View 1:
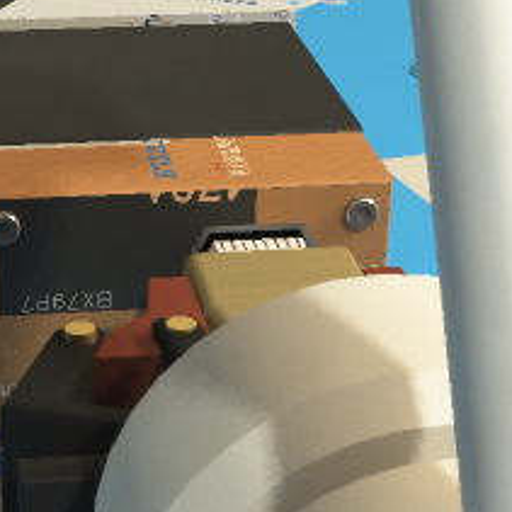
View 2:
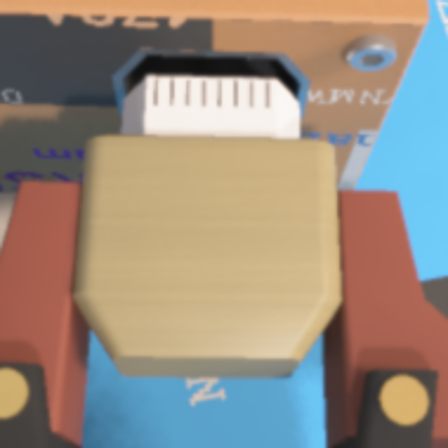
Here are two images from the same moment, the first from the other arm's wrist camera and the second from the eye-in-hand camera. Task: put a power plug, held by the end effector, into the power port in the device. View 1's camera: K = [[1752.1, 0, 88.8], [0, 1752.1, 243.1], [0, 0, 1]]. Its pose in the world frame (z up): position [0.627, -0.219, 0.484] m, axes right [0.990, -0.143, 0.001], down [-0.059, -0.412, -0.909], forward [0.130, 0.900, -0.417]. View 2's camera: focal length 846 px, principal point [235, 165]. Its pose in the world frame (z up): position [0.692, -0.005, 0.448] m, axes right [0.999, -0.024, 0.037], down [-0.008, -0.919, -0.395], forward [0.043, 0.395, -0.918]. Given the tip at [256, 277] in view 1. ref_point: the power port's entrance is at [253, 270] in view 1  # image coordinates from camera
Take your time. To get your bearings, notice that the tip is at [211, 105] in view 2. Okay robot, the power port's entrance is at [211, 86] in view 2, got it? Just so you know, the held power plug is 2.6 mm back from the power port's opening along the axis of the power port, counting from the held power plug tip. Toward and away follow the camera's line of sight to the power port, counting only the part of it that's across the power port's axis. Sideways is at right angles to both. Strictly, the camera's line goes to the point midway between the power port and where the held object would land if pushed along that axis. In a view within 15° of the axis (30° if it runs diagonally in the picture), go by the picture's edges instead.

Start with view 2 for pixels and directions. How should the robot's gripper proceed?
It's lined up and straight, so slide it straight in.

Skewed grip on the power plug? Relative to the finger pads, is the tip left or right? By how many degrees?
left, 0.3°
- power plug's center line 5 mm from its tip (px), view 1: [261, 290]
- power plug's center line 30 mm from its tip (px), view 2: [206, 346]
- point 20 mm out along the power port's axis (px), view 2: [208, 238]
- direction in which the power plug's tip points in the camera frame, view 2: [0.01, -0.92, 0.40]
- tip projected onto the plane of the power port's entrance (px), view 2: [211, 86]
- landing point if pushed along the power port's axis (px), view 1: [253, 271]
